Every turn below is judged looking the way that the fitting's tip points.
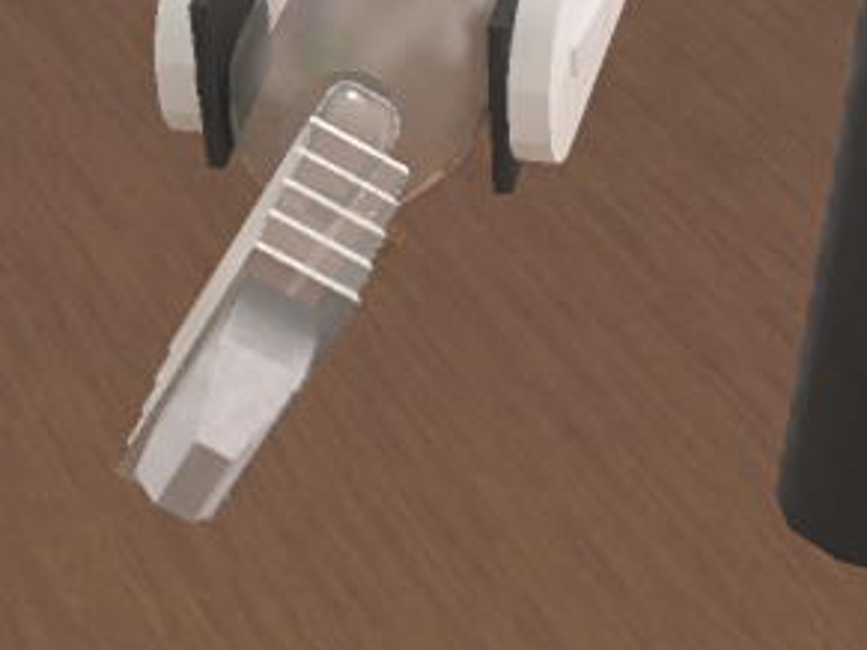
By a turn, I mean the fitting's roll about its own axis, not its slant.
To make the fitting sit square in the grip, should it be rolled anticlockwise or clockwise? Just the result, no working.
clockwise
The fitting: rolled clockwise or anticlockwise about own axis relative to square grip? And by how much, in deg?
29.6 degrees anticlockwise
